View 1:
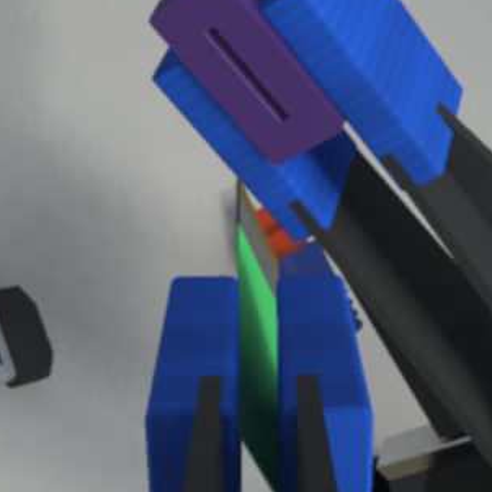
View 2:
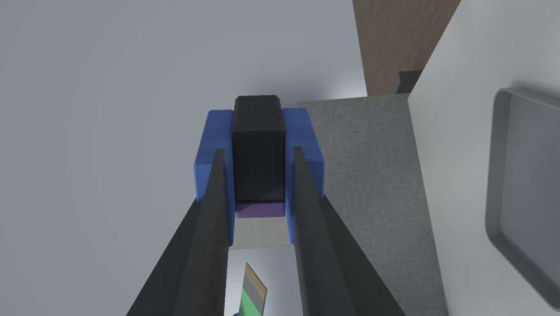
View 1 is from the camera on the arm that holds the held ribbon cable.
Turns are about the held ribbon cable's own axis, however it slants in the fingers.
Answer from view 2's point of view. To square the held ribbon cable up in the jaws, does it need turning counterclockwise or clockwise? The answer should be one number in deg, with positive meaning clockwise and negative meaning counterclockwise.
-18
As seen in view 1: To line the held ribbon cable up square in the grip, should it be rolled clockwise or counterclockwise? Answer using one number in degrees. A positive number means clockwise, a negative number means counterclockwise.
18
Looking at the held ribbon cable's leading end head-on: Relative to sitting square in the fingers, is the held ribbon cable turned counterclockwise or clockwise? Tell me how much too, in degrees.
clockwise, 18°
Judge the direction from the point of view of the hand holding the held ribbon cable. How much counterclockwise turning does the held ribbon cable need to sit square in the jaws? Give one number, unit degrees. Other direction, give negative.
-18
